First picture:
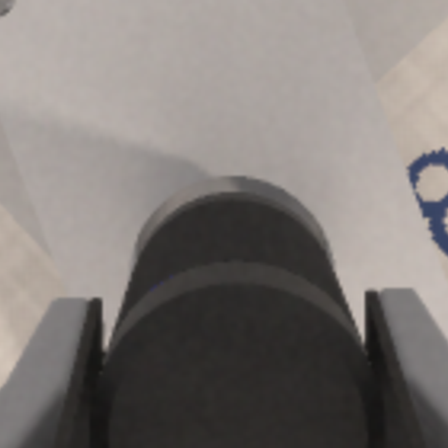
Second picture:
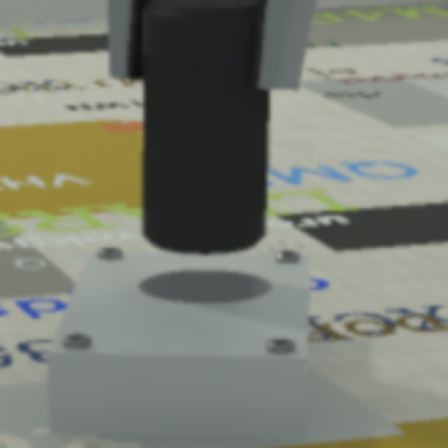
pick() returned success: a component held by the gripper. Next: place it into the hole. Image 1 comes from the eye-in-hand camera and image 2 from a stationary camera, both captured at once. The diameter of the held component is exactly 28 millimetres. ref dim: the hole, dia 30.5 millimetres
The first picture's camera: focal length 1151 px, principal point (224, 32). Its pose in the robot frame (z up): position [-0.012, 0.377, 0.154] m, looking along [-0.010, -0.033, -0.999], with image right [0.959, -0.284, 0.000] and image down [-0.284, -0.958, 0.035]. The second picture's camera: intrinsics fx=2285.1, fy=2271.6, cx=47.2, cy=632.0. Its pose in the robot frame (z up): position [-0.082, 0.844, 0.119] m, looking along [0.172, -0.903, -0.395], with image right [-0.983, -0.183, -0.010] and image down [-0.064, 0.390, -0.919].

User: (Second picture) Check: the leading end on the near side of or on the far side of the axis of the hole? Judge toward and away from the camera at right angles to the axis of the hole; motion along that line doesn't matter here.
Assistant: near side

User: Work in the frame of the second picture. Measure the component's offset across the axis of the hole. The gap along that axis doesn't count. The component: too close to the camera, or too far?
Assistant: Too close
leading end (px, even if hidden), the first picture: (232, 289)
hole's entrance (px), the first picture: (232, 278)
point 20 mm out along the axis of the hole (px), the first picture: (233, 316)
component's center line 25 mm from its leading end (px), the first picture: (234, 344)
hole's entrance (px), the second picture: (205, 286)
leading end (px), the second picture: (204, 242)
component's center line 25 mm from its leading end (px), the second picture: (205, 131)
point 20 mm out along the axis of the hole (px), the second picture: (206, 199)
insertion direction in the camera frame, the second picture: [0.01, 0.92, 0.39]
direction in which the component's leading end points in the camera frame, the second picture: [0.01, 0.92, 0.40]
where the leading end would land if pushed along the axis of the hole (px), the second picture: (203, 287)
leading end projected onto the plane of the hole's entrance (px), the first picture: (232, 271)
